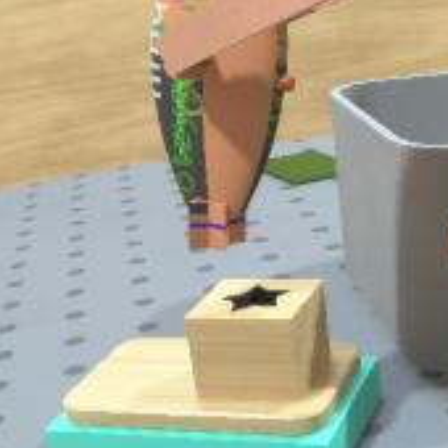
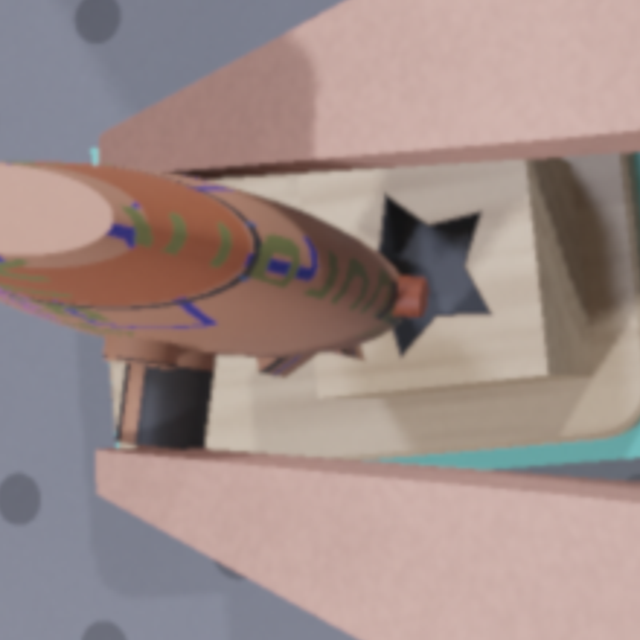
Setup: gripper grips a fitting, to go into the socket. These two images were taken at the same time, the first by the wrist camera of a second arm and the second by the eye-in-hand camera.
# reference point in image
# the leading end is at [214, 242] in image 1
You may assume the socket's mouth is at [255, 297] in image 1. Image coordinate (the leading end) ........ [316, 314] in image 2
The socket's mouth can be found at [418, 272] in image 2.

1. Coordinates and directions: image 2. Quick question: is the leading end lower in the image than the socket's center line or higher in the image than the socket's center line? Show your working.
Leading end at [316, 314], socket at [418, 272]
Gap along the axis ≈ 13.9 mm
Pushed straight in, it lands at [367, 320]
Its miss has a component of 55.2 px down in the image
Scale that way ≈ 10.05 px/mm
Offset = 55.2 / 10.05 = 5.5 mm
=> Lower

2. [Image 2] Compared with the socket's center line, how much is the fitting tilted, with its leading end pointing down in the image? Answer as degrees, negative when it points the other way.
3

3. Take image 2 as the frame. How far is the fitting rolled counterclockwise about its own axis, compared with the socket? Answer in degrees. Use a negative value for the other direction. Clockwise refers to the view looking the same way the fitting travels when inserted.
-12

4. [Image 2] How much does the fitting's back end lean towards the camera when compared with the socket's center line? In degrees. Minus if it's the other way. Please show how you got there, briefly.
If it were straight, the fitting would be seen about 22° from end-on
It's seen about 15° from end-on
Its back end leans 22 - 15 = 7° towards the camera, so its leading end points away from the camera
=> 7

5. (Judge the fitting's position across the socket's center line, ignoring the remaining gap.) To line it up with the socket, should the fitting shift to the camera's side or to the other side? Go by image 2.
the camera's side

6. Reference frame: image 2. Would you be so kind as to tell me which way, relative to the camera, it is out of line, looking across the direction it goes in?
Away from the camera
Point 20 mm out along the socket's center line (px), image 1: [244, 208]
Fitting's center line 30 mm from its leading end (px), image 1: [216, 99]
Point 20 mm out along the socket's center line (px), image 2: [347, 258]
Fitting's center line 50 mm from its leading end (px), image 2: [133, 252]
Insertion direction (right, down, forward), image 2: [0.44, 0.05, 0.90]
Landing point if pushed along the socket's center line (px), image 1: [223, 304]
